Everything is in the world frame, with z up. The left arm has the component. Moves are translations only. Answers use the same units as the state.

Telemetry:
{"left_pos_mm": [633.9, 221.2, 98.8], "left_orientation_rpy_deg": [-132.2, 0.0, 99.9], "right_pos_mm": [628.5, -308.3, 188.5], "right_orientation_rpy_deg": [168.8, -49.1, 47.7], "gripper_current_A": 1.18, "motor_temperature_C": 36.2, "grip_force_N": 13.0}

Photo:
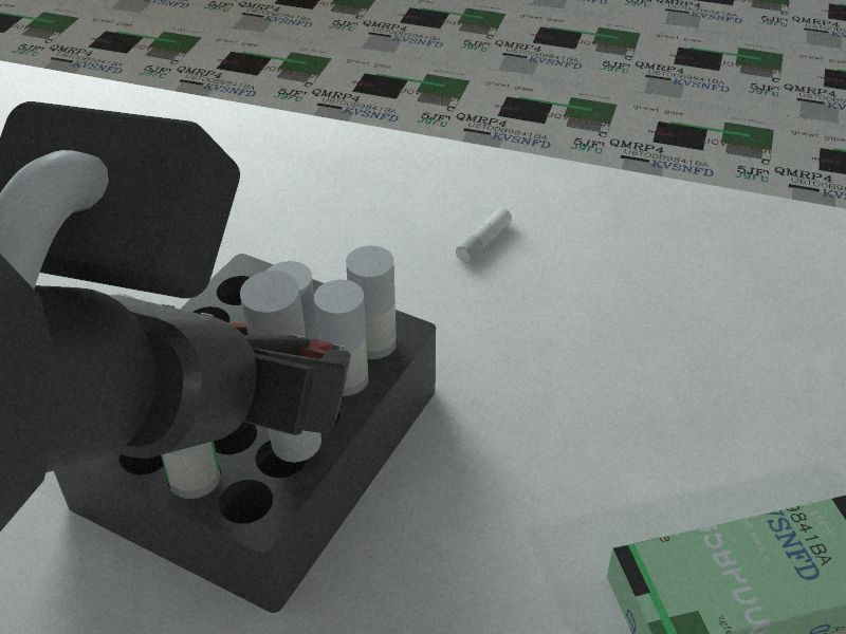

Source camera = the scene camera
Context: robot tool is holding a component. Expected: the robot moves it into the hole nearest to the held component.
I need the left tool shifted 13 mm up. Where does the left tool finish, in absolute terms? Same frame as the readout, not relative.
[633.9, 221.2, 111.8]
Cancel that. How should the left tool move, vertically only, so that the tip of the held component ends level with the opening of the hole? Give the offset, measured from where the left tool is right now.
[0.0, 0.0, -4.0]
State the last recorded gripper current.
1.18 A
